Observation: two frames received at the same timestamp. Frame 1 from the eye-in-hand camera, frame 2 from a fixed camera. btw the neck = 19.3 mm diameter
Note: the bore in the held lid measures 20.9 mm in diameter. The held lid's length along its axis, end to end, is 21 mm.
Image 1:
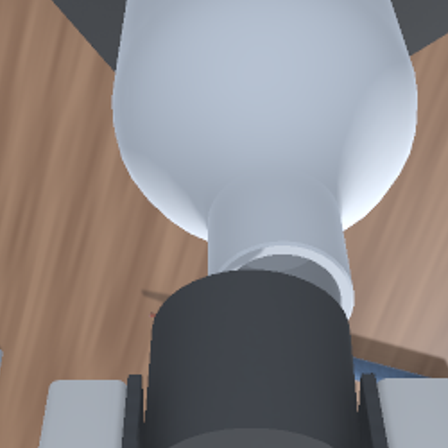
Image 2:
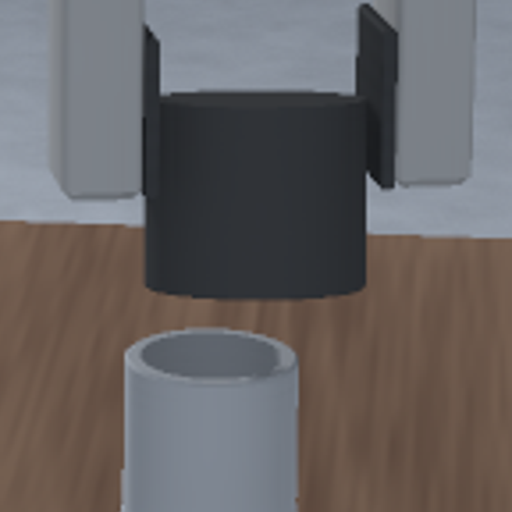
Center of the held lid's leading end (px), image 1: (250, 333)
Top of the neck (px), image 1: (280, 303)
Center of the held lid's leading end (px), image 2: (254, 286)
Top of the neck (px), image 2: (211, 355)
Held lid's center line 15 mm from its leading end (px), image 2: (254, 151)
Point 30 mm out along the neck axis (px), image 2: (214, 96)
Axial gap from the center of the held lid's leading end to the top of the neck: 8.7 mm
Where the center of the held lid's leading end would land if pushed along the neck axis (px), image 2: (253, 361)
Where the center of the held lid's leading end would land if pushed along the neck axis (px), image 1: (248, 287)

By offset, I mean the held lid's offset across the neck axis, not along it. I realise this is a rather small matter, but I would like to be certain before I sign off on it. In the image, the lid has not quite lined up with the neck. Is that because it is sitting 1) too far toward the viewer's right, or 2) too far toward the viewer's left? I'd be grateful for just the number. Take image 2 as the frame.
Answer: 1

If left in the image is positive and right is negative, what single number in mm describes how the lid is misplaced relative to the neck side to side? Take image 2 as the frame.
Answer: -4.7 mm

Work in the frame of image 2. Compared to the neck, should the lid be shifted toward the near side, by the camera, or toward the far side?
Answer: Toward the far side, 1.7 mm.

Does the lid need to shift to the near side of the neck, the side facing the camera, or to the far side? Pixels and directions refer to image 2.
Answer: far

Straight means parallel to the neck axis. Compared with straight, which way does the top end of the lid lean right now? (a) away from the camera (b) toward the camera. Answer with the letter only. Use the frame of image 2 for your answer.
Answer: a

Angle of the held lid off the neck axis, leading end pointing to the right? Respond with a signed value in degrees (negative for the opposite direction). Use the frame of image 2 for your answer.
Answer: 1.0
